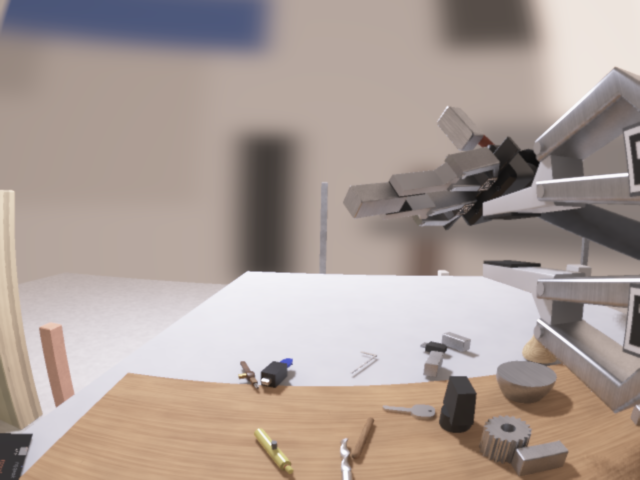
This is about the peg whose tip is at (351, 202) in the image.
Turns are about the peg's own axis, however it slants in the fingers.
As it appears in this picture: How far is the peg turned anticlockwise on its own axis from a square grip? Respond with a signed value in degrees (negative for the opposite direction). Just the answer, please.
6
